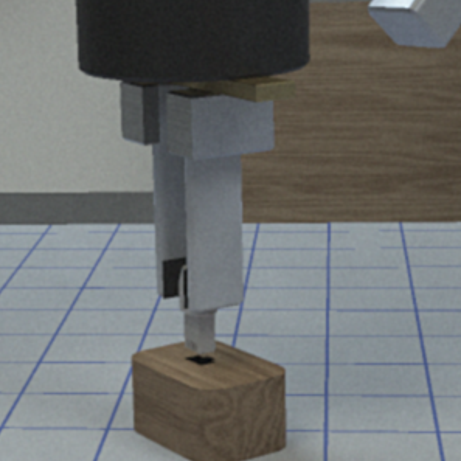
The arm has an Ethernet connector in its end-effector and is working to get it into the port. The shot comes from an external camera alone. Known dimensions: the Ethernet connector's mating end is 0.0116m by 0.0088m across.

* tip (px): (199, 349)
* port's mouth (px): (199, 360)
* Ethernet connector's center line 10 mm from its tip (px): (199, 323)
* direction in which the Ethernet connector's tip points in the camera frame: [0.03, 0.97, 0.22]
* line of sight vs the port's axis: 72.4 deg
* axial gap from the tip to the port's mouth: 4.4 mm
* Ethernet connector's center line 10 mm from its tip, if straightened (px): (199, 323)
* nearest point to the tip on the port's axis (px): (199, 349)
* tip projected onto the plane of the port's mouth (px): (199, 360)
